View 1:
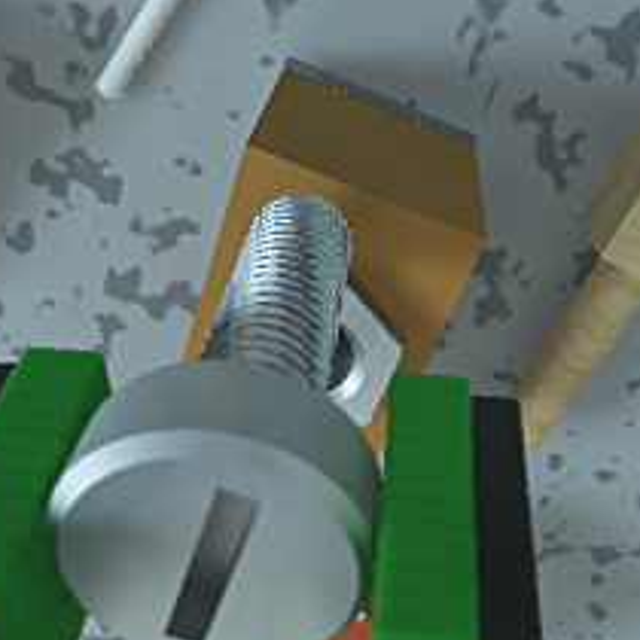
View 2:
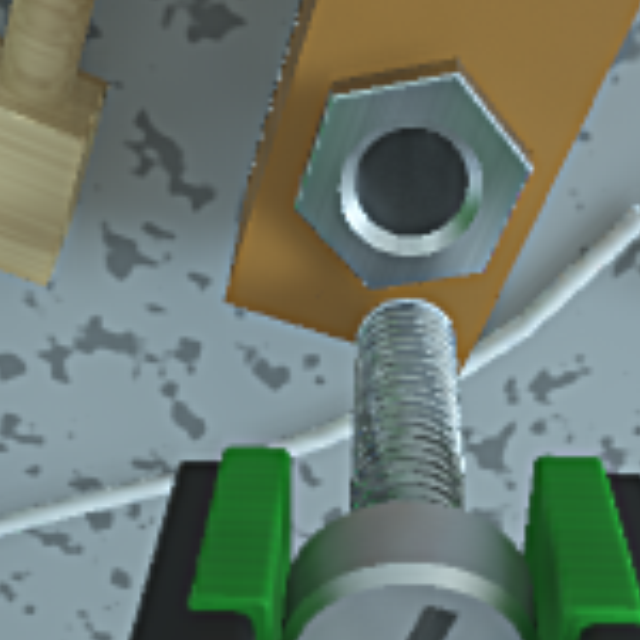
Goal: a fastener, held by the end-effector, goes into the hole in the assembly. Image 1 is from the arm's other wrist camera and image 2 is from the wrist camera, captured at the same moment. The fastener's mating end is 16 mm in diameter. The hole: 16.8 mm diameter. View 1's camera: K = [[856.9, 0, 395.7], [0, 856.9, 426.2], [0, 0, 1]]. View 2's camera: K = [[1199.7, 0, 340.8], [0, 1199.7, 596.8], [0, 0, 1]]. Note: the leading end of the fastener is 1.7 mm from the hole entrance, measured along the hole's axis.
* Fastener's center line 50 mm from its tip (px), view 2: [407, 549]
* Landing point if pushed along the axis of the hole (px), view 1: [303, 233]
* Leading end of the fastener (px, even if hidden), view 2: [405, 339]
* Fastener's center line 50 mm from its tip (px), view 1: [248, 433]
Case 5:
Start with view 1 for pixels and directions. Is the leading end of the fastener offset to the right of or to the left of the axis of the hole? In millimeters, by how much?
Left, 5.3 mm
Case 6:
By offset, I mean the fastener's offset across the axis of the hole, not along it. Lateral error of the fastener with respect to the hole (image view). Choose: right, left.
Left
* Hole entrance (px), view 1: [306, 361]
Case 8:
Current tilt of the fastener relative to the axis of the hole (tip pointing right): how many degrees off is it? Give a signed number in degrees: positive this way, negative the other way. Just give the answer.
0.0
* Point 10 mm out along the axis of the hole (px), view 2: [412, 222]
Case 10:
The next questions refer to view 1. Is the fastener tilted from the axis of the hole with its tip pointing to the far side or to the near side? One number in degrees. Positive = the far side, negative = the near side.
0.0
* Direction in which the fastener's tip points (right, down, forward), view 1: [0.03, -0.60, 0.80]
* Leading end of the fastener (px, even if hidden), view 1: [302, 238]
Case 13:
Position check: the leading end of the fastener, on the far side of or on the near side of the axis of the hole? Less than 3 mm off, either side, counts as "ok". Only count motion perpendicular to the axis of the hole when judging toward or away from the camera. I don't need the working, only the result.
Near side
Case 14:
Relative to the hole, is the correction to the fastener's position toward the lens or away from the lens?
Away from the lens
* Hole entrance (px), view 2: [411, 190]
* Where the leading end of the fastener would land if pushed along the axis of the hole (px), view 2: [405, 334]
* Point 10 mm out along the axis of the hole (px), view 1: [299, 394]
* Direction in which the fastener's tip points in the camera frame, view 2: [0.03, -0.69, 0.72]
